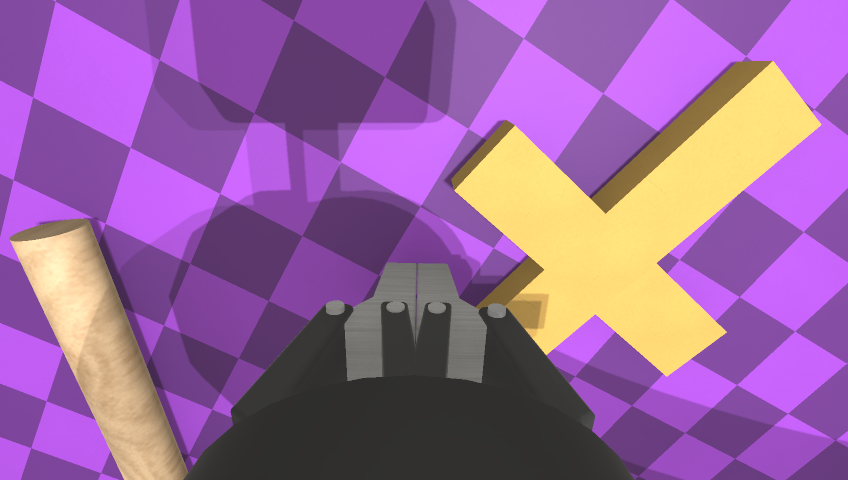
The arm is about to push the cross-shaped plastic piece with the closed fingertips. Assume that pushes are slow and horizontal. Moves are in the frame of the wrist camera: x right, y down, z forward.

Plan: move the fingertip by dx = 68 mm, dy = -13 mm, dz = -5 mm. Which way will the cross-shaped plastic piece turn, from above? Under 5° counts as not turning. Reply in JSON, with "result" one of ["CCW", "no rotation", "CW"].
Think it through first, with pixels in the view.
The push goes from (416, 287) to (631, 247).
In the view, it goes mostly right.
The center of mass is at (592, 257).
The push's line passes through the center of mass.
Pushing right, through the center of mass, slides it with almost no turn.
Answer: {"result": "no rotation"}
